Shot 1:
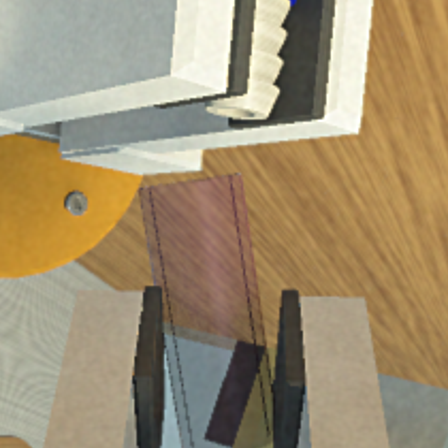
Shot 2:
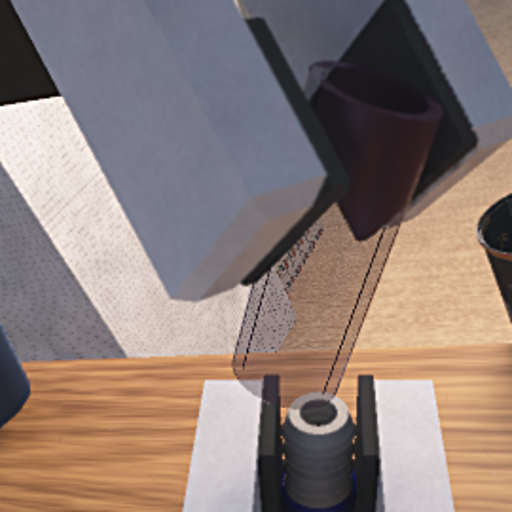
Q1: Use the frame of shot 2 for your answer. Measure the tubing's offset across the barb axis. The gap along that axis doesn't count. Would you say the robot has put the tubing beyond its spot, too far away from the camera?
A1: No
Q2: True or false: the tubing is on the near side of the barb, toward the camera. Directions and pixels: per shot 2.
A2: True
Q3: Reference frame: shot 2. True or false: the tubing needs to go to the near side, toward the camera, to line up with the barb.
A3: False
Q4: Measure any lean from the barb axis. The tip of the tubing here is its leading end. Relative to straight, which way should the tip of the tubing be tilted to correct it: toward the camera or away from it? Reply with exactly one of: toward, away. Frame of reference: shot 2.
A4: away
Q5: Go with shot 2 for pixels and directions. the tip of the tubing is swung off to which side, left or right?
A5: left
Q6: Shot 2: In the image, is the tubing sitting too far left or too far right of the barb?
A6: Left
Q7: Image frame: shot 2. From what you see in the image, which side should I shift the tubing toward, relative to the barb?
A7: The right
